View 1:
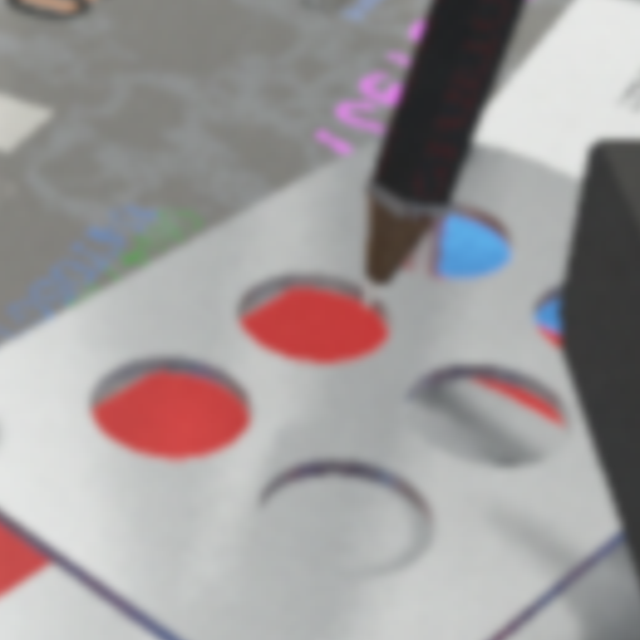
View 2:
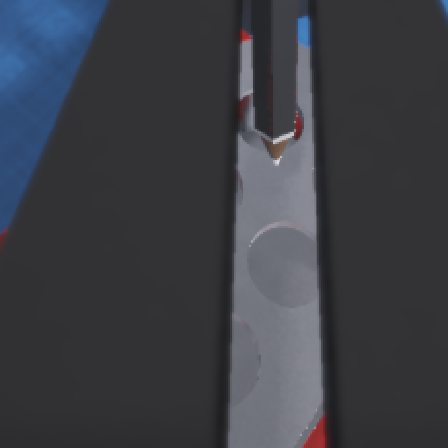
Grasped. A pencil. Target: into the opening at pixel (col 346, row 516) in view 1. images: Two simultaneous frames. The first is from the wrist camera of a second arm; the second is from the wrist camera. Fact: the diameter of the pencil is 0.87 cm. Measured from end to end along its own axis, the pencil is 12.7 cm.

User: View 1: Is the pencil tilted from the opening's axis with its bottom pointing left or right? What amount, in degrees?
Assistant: 11° left

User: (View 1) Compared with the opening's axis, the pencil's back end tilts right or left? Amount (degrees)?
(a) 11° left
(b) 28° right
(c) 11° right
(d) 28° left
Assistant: c

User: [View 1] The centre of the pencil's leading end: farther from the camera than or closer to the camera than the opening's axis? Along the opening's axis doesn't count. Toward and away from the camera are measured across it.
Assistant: farther

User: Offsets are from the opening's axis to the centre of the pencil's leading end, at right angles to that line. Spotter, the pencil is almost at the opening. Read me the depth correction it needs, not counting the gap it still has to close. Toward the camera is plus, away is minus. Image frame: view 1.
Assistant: +17.3 mm
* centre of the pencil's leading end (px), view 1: [367, 304]
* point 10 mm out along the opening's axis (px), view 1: [356, 429]
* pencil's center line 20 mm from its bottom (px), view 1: [430, 129]
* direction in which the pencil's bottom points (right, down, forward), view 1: [-0.19, 0.82, 0.54]
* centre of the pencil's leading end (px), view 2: [275, 162]
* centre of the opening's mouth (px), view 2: [268, 118]
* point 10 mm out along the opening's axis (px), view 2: [277, 90]
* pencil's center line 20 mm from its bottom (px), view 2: [275, 100]
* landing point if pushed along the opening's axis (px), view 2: [265, 194]
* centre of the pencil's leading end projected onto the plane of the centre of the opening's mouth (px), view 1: [356, 399]

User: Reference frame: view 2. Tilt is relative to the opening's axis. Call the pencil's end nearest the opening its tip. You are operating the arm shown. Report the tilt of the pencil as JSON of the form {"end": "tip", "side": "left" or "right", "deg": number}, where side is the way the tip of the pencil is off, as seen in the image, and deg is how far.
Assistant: {"end": "tip", "side": "right", "deg": 10}
